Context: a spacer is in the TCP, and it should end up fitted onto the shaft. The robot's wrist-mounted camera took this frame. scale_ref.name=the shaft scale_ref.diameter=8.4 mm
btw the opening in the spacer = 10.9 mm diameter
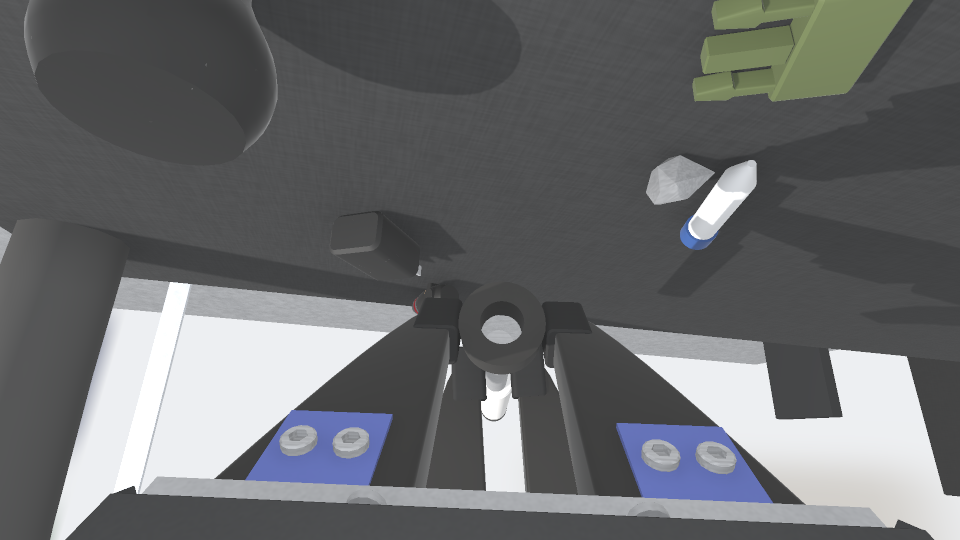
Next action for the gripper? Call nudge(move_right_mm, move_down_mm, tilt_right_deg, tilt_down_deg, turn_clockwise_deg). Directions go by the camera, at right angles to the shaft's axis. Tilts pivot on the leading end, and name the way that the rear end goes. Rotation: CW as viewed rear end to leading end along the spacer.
nudge(-0.4, 0.6, 0, 0, 0)
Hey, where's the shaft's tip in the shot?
(499, 344)
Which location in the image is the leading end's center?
(501, 334)
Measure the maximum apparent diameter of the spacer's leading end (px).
80
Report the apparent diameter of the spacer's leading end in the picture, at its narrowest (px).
77
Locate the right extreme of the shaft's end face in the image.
(513, 344)
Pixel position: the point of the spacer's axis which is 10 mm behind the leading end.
(501, 323)
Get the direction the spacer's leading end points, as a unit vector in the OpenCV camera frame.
[0.02, 0.38, 0.92]
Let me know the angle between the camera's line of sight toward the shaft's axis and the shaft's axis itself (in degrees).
14
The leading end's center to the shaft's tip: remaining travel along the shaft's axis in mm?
Can't tell exactly from nearly end-on: about 0 to 15 mm. A side view would help.
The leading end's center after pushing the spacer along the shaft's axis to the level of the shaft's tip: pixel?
(500, 342)
